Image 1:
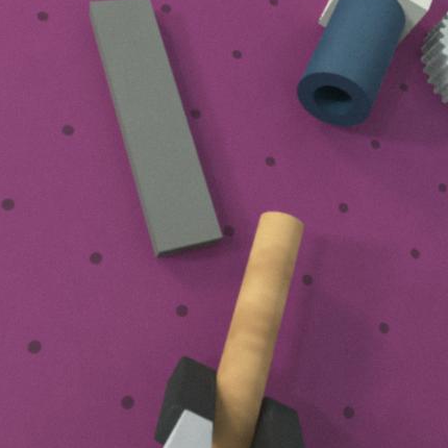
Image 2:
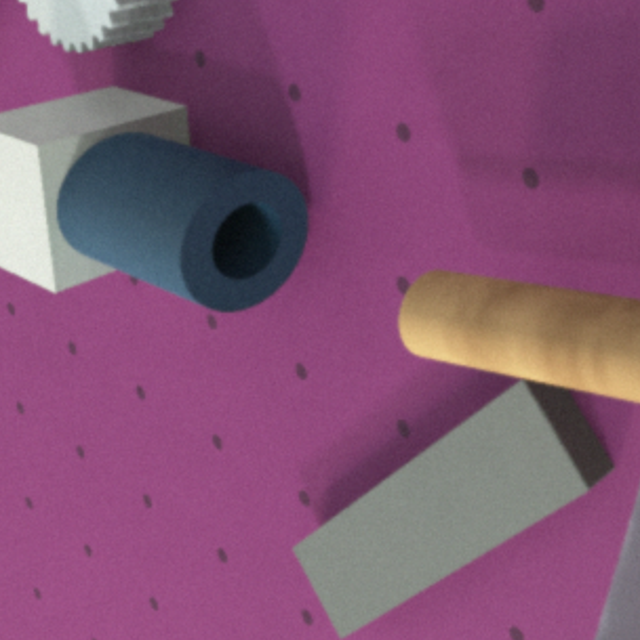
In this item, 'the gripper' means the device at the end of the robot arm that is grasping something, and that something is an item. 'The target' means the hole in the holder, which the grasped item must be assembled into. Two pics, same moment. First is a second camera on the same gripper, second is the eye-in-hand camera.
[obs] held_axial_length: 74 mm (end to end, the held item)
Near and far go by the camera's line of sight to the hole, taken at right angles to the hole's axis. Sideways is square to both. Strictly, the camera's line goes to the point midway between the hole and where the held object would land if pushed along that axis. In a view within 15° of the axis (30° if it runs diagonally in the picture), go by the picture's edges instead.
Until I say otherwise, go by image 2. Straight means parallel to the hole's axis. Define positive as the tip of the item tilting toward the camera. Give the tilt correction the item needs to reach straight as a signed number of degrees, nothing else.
5.2

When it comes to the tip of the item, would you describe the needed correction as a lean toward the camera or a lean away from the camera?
Toward

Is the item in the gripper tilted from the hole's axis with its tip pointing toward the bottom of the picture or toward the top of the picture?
Down

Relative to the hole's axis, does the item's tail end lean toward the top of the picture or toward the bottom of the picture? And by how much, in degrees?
Up, 6.5 deg

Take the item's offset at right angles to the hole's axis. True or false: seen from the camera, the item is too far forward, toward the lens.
True

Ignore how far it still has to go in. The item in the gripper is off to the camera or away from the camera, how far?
To the camera, 1.2 mm.
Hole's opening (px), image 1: (333,100)
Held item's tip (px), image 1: (282,222)
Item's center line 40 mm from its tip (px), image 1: (237,393)
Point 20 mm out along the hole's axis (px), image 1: (306,160)
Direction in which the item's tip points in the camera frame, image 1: [0.26, -0.89, 0.37]
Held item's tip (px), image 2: (432,312)
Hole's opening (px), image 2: (247,240)
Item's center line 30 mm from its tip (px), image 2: (622,346)
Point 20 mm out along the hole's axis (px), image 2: (340,274)
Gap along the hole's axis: 38.8 mm
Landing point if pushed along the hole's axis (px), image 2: (239,242)
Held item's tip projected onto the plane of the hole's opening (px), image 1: (336,98)
